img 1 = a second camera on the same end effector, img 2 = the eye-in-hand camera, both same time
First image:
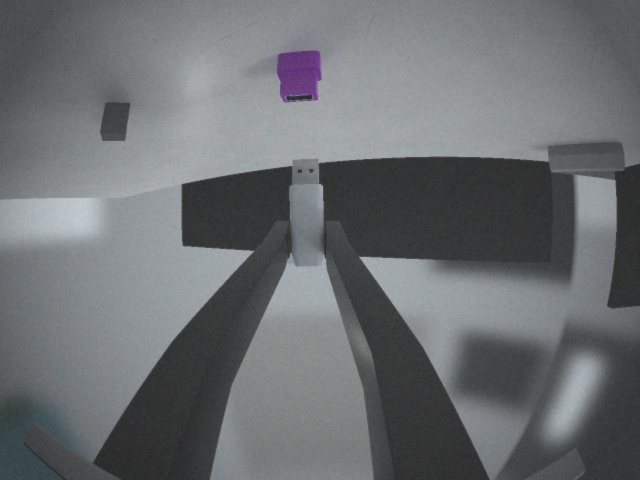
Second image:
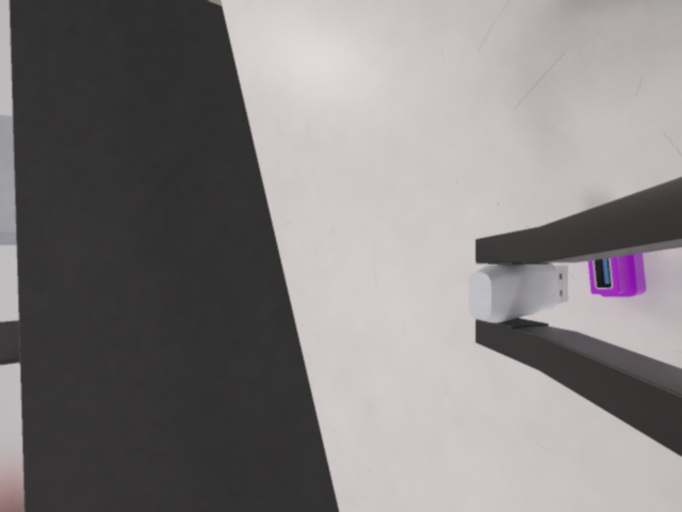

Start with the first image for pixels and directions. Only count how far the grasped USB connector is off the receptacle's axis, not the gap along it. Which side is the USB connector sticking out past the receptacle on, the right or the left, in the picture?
right
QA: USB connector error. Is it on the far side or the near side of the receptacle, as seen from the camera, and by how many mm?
Far side, 1.3 mm
